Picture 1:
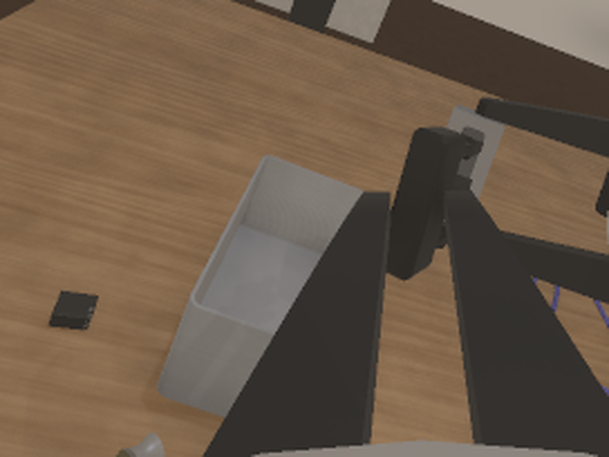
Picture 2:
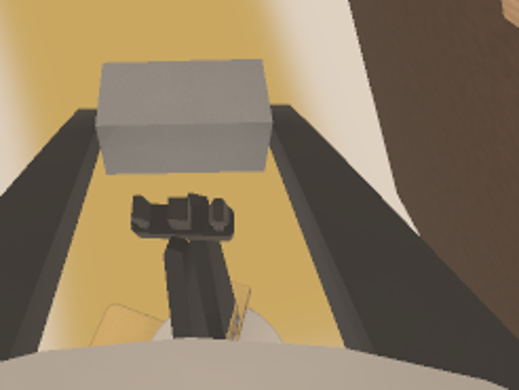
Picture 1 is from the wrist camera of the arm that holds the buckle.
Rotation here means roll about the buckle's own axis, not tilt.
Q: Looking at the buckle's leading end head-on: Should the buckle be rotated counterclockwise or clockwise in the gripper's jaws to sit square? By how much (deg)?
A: 19 degrees clockwise

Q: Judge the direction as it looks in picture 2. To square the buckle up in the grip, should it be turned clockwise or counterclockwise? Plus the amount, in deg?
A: 19 degrees clockwise
